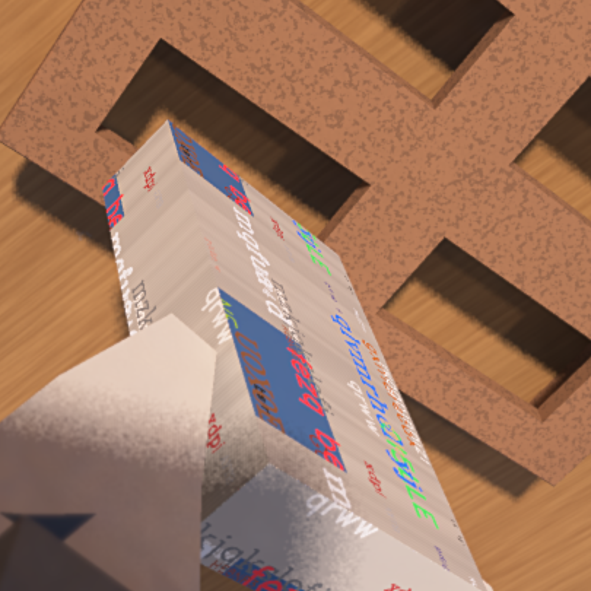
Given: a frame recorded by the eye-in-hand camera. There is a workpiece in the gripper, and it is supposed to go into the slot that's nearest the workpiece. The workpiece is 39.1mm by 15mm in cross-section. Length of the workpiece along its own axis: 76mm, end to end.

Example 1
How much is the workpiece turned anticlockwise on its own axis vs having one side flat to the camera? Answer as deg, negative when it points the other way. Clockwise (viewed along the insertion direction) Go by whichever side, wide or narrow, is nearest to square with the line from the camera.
30
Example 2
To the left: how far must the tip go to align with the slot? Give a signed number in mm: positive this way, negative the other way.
-1.6
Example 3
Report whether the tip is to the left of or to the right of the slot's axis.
left
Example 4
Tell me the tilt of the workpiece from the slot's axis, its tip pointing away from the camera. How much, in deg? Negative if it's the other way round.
-6
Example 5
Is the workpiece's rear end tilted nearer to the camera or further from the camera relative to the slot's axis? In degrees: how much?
6 degrees further
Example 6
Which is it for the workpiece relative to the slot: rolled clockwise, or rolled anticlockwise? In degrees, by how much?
9 degrees clockwise
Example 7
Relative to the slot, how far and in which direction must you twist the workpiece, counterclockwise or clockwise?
Twist it 9° counterclockwise.
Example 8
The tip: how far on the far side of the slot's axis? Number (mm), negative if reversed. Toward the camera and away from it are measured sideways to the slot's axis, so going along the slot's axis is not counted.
2.4
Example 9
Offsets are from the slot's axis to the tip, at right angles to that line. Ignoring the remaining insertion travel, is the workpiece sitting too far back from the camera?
Yes.
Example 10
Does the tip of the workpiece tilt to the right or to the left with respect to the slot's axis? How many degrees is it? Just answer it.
10 degrees left
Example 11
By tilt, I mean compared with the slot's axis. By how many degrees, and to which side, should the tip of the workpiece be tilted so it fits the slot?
10° to the right
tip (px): (226, 223)
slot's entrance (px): (235, 159)
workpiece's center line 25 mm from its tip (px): (256, 314)
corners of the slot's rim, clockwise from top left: (160, 37), (371, 185), (302, 267), (94, 132)
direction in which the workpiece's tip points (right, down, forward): [-0.24, -0.63, 0.74]
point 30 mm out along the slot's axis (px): (236, 239)
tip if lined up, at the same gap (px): (236, 209)
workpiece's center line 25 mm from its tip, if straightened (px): (225, 301)
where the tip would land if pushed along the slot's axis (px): (226, 172)
